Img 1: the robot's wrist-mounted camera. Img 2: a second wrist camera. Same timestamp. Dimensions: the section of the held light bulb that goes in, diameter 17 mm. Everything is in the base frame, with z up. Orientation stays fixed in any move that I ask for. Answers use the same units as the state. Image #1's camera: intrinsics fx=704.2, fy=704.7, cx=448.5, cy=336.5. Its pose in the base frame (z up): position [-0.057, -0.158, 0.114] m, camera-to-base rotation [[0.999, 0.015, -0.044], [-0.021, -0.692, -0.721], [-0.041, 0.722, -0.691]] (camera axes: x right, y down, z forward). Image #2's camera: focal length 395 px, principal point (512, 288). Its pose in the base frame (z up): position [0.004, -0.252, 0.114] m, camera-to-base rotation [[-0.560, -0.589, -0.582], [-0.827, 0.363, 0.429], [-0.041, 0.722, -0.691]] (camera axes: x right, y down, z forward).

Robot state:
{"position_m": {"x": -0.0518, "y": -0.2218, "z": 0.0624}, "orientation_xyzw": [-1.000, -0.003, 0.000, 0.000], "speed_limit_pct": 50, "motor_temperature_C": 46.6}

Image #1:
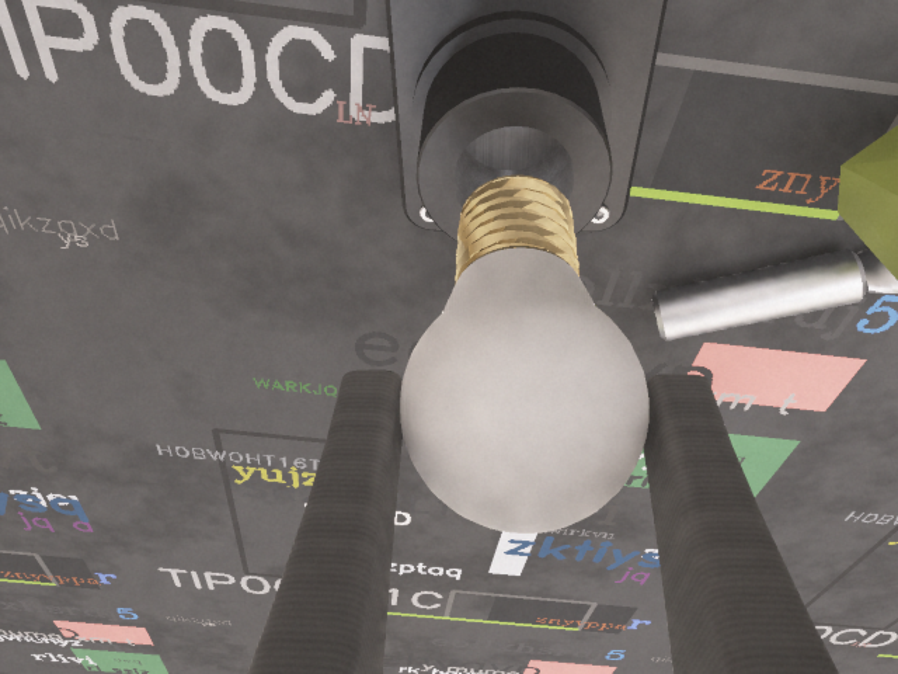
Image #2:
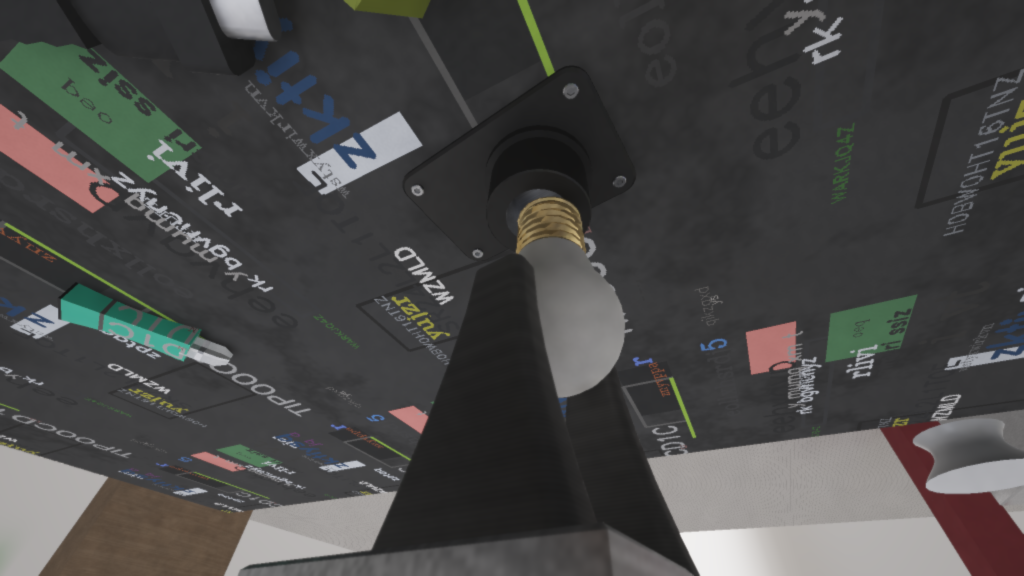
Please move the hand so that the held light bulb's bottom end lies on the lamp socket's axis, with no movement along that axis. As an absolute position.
{"x": -0.0521, "y": -0.2182, "z": 0.0624}
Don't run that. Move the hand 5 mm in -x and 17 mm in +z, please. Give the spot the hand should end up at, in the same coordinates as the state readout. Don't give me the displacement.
{"x": -0.0568, "y": -0.2218, "z": 0.0794}
